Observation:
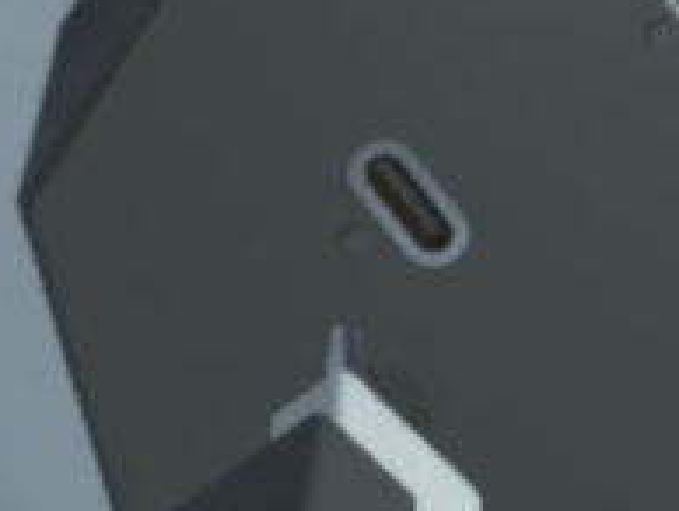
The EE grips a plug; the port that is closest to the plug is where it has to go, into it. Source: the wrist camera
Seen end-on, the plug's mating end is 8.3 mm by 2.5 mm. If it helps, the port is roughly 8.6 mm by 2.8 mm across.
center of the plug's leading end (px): [380, 372]
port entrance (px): [409, 203]
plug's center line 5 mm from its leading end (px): [378, 430]
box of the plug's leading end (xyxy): [324, 323, 435, 421]
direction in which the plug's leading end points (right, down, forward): [-0.02, -0.37, 0.93]
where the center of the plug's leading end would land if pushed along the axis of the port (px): [366, 190]
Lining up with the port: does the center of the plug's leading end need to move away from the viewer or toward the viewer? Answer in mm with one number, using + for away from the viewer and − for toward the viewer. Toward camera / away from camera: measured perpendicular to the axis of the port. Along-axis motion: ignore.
1.3
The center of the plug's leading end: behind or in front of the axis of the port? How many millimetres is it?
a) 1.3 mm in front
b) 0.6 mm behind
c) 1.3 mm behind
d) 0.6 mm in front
a
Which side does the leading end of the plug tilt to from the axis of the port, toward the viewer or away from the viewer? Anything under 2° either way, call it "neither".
toward
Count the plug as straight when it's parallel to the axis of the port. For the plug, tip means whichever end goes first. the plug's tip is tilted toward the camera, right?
yes
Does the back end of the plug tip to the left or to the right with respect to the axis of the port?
left
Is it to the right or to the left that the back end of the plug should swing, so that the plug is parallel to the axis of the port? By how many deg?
right, 4.1°
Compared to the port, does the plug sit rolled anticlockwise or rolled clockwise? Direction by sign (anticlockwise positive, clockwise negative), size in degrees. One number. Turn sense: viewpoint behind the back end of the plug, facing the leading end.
5.8
